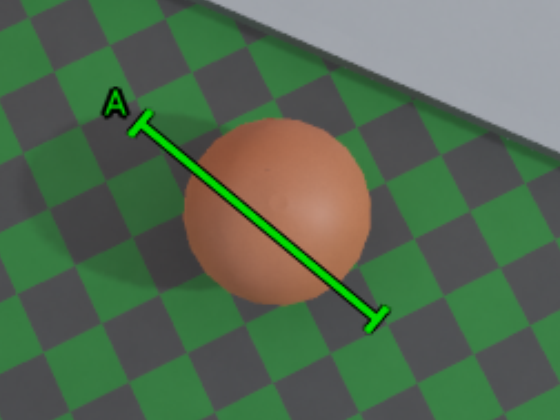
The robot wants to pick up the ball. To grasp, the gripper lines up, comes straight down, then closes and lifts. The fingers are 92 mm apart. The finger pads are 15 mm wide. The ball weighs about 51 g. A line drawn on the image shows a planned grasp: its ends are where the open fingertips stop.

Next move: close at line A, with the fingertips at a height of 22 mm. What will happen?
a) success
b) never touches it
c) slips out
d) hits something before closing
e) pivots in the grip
a
